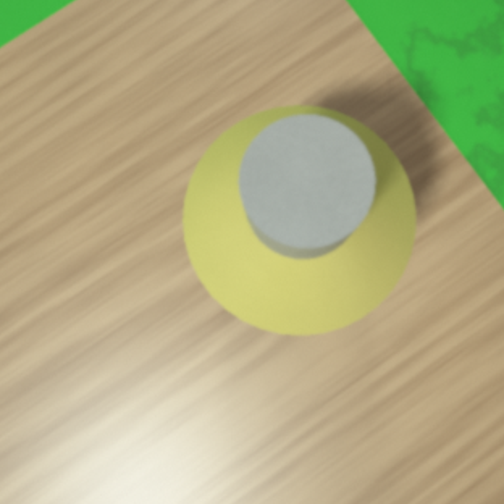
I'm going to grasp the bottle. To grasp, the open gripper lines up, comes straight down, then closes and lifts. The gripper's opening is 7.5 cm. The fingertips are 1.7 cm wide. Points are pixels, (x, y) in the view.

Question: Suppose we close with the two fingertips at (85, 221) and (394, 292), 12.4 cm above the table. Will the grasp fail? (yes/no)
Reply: yes
